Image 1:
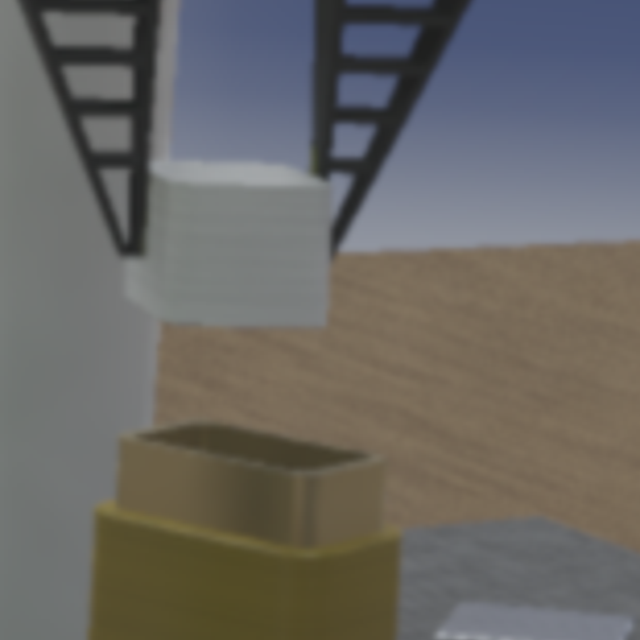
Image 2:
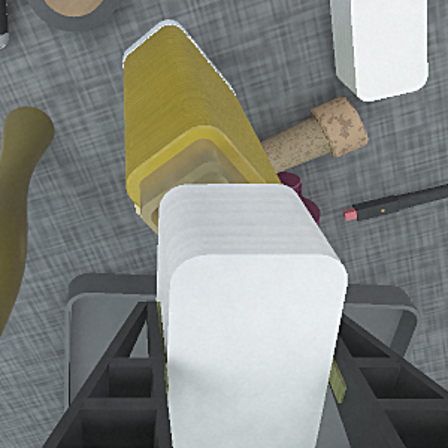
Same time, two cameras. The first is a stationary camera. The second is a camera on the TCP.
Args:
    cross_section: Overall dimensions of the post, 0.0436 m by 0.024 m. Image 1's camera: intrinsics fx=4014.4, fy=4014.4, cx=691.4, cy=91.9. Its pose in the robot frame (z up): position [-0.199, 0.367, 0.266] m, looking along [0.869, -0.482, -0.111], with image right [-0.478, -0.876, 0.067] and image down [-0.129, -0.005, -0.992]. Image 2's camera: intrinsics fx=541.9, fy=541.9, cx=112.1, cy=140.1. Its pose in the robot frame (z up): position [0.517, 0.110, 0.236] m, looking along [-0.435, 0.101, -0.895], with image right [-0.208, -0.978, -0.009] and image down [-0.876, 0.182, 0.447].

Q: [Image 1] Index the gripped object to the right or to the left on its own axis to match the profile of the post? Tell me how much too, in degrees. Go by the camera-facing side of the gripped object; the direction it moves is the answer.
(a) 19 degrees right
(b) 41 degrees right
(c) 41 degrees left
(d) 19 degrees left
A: b

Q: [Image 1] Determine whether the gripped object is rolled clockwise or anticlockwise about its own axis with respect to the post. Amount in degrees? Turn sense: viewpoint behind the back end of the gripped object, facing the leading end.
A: clockwise, 41 degrees

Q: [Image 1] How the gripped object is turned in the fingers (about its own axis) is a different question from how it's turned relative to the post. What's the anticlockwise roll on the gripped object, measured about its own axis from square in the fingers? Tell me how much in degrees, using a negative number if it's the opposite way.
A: 0

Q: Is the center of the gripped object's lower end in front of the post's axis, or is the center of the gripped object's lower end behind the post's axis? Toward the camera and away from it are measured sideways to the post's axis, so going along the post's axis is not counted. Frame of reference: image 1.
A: behind

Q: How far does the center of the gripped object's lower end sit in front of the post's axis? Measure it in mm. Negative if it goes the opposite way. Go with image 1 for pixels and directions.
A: -4.8

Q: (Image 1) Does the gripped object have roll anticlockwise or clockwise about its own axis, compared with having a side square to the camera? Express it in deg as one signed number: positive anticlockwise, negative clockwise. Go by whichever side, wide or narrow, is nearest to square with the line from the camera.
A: 11

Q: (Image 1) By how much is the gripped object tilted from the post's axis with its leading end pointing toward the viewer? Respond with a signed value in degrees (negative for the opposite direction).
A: 4

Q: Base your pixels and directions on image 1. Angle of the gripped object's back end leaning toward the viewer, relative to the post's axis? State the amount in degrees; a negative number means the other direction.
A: -4

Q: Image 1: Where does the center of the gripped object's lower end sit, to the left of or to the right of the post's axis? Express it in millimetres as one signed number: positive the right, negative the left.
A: -6.2

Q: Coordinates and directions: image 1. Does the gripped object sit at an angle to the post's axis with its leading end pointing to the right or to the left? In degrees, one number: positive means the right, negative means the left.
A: 0

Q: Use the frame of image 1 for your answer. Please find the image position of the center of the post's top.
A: (252,446)

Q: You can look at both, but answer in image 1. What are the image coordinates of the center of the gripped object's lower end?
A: (223,311)

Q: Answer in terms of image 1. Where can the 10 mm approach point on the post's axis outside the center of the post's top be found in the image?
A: (255,389)

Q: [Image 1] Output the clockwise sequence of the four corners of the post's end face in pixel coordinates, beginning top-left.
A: (109,435), (198,417), (396,457), (310,477)

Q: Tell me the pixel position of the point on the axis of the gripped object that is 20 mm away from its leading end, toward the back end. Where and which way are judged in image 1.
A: (229,195)

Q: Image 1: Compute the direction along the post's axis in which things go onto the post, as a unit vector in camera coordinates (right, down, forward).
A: [-0.07, 0.99, 0.11]

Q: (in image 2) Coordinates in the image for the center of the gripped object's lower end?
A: (222,282)

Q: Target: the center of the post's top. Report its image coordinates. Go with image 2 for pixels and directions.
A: (226,240)

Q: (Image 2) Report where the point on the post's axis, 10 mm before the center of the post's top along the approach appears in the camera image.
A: (233,266)

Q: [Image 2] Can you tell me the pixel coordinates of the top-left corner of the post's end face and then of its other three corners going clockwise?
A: (134,212), (213,156), (312,267), (236,312)

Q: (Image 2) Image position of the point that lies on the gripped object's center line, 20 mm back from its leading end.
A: (243,353)

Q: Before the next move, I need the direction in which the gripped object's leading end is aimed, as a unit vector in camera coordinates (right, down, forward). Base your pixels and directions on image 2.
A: [0.00, -0.39, 0.92]

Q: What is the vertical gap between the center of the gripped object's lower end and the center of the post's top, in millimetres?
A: 22.4 mm

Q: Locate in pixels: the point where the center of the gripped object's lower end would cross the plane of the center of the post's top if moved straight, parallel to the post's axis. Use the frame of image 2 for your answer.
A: (207,221)

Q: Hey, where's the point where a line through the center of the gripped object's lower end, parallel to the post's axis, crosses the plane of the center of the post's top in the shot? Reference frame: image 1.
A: (216,439)

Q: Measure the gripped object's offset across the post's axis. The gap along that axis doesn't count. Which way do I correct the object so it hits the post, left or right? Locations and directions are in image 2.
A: right

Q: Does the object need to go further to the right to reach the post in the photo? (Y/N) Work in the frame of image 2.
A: Y
